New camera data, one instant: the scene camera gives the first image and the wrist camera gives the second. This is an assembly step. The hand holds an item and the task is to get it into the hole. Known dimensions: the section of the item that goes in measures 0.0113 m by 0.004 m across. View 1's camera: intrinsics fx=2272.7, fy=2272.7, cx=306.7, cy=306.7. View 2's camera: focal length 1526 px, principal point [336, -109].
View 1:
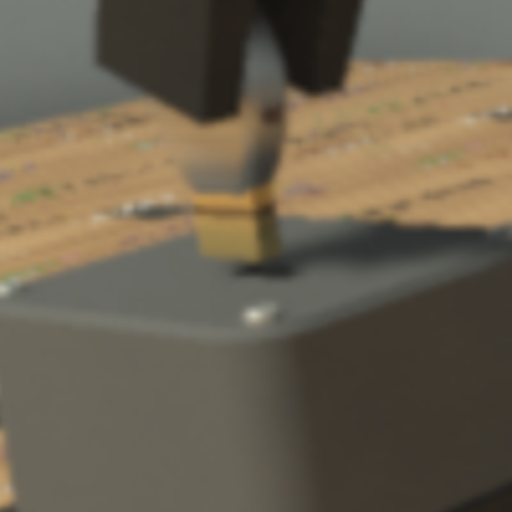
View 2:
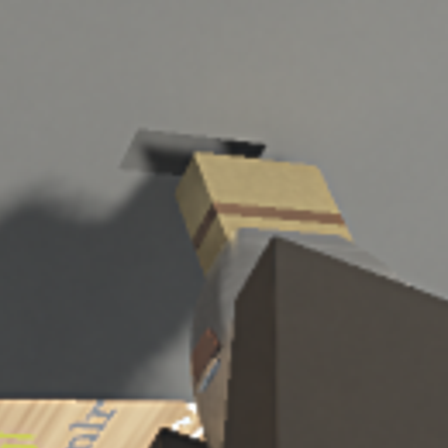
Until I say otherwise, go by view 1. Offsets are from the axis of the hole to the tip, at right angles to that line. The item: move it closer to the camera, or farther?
Closer

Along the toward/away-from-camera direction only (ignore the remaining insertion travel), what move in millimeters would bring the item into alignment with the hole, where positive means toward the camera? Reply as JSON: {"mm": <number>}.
{"mm": 2.6}

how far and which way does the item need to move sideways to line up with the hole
2.9 mm right

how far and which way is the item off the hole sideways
2.9 mm left

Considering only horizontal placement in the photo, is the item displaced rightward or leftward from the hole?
It's displaced leftward.
